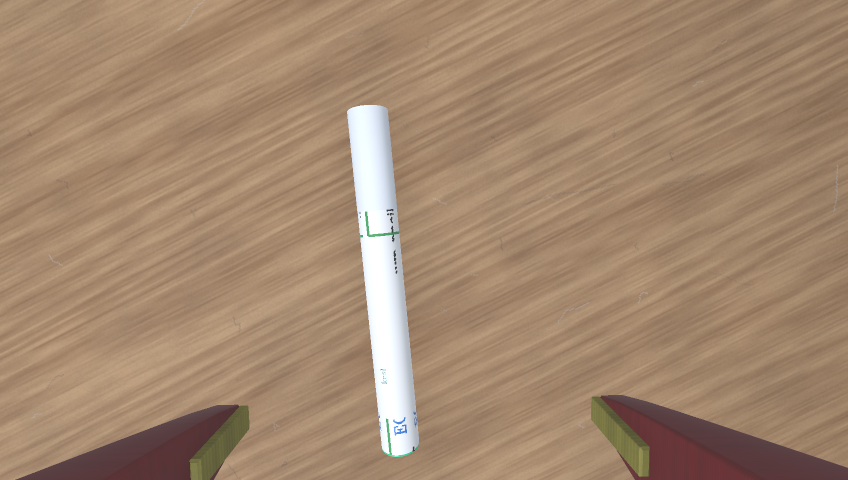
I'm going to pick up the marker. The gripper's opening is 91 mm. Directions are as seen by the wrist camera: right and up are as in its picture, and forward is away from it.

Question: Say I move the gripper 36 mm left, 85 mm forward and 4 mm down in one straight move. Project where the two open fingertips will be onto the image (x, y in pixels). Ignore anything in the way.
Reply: (258, 342) and (442, 338)

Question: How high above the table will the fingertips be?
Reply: -21 mm

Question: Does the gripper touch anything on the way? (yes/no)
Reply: yes
